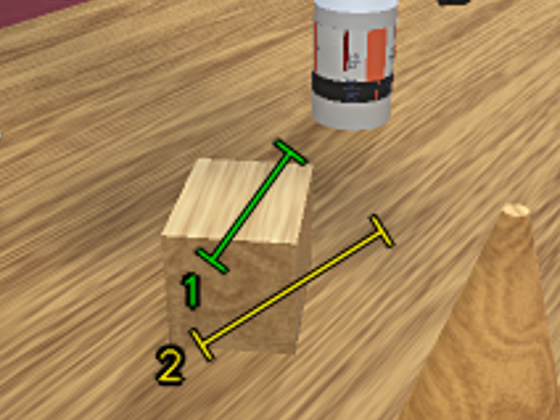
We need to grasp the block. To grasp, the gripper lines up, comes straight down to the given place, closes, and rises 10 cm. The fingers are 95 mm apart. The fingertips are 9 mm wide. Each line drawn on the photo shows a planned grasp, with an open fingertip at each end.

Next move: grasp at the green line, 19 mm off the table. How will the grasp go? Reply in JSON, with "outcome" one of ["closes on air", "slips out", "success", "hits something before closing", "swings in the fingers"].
{"outcome": "hits something before closing"}
